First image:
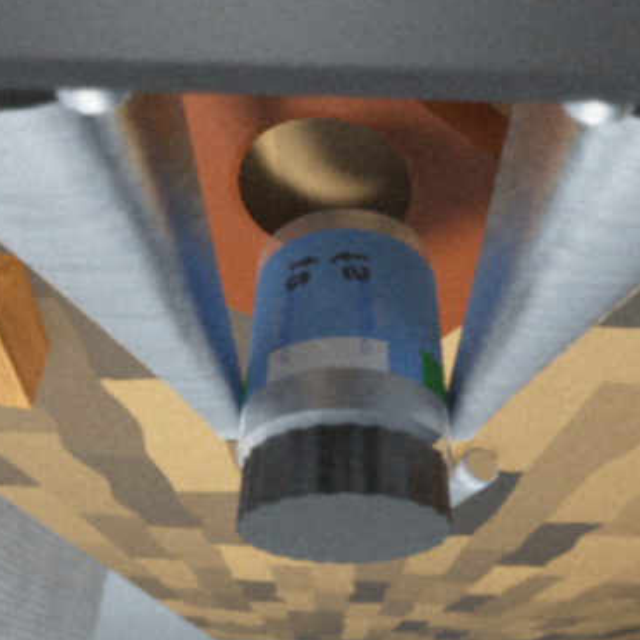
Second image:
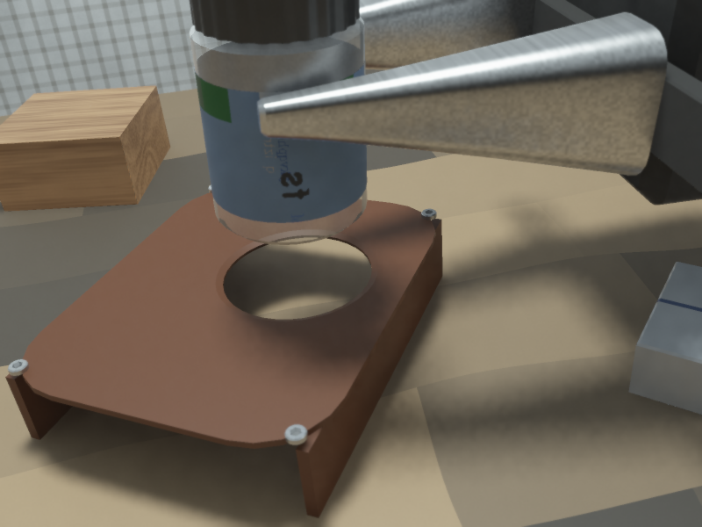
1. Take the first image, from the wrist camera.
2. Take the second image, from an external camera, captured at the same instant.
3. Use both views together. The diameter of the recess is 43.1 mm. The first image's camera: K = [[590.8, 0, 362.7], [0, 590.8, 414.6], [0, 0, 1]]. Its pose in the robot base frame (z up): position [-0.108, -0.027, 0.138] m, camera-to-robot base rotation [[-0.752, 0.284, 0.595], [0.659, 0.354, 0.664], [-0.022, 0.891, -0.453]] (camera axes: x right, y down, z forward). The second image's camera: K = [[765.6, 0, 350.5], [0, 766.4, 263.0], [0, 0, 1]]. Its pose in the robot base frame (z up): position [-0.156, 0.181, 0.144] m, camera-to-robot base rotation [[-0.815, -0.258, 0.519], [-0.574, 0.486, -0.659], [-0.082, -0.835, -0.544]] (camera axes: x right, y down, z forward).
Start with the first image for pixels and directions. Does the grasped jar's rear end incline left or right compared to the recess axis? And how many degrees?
Right, 1.4°
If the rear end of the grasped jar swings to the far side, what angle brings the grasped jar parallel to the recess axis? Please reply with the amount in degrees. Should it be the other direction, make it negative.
+3.1
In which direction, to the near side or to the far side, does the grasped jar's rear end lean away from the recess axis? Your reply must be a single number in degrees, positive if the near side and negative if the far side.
+3.1
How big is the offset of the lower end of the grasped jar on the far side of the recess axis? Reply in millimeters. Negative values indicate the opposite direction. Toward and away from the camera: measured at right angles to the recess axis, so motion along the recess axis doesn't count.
-0.9
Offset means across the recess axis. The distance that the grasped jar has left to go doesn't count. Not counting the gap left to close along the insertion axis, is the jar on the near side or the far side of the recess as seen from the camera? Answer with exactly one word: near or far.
near
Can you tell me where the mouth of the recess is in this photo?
[325, 197]
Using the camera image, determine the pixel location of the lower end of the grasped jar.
[347, 272]
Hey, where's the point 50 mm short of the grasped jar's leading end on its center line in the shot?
[345, 472]
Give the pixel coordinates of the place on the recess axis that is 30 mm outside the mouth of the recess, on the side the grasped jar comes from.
[318, 294]
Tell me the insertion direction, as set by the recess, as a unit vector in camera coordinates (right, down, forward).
[0.02, -0.89, 0.45]
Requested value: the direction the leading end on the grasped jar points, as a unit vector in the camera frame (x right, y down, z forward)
[-0.01, -0.87, 0.50]
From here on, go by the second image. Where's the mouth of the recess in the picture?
[297, 271]
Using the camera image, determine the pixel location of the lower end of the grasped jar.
[291, 208]
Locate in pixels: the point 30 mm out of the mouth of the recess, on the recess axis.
[283, 178]
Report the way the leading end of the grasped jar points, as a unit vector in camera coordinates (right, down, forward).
[0.02, 0.83, 0.56]
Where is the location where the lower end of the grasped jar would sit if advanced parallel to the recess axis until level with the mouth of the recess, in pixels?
[302, 282]
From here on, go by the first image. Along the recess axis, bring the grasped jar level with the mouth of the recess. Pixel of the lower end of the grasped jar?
[350, 197]
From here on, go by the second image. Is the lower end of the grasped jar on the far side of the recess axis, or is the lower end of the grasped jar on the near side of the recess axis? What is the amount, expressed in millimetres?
Near side, 6.2 mm
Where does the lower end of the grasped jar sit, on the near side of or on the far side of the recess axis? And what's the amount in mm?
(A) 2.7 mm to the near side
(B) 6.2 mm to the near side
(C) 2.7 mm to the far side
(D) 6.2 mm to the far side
B
